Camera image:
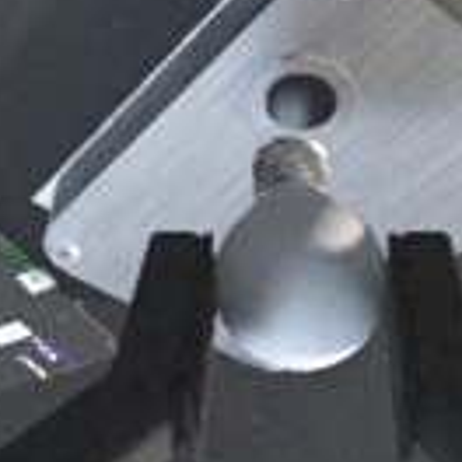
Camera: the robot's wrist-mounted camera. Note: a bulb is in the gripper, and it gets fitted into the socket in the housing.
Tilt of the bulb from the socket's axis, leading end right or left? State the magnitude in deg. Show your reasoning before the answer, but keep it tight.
Leading end at (289, 162)
30 mm back along its center line: (301, 297)
If it were straight, that would be at (287, 307)
The difference has a component of 14.3 px right
At about 7.15 px/mm, that's 14.3 / 7.15 = 2.0 mm
Its back end leans asin(2.0 / 30) = 4° that way, so its leading end points left
=> 4° left
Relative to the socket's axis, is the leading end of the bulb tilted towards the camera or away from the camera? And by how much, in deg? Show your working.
If it were straight, the bulb would be seen about 43° from end-on
It's seen about 39° from end-on
Its back end leans 43 - 39 = 4° towards the camera, so its leading end points away from the camera
=> 4° away
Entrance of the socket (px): (301, 102)
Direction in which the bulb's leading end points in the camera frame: [-0.07, -0.70, 0.71]
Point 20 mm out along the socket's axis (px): (301, 185)
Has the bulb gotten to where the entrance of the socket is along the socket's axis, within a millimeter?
No
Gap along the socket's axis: 14.6 mm
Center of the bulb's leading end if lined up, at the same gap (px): (301, 162)
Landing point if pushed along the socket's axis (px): (289, 102)
